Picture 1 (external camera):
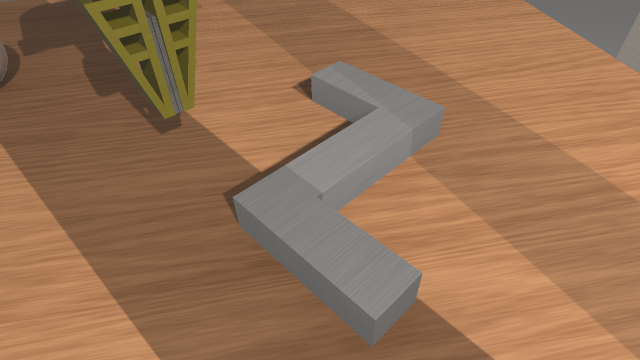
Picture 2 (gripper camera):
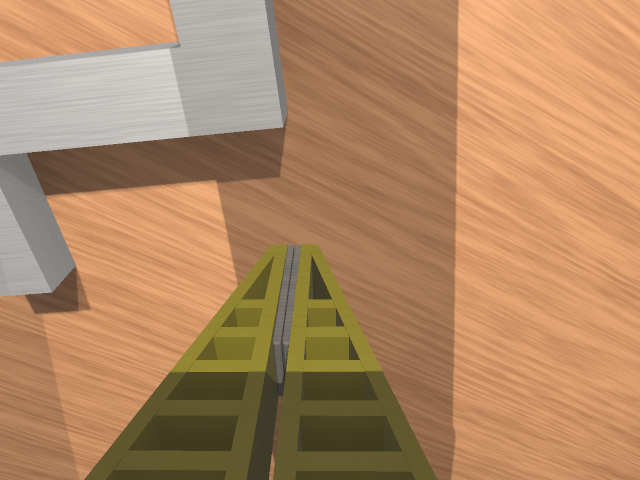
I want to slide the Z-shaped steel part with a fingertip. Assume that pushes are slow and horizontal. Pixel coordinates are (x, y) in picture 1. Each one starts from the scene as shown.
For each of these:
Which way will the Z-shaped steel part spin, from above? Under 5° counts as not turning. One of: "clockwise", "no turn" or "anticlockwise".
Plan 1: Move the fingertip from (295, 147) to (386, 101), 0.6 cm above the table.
clockwise
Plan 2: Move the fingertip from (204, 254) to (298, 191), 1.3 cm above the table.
no turn
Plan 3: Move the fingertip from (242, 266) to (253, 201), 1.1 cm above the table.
clockwise
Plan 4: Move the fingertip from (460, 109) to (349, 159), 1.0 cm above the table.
no turn
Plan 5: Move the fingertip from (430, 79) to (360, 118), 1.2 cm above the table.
anticlockwise
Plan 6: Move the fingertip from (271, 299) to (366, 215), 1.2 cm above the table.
anticlockwise
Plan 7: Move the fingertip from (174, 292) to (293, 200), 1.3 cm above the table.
no turn
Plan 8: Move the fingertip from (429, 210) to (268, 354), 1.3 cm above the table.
clockwise
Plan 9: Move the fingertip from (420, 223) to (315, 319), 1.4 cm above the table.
clockwise
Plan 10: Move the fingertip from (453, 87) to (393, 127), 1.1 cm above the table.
no turn
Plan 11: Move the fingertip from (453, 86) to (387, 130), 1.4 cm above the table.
no turn
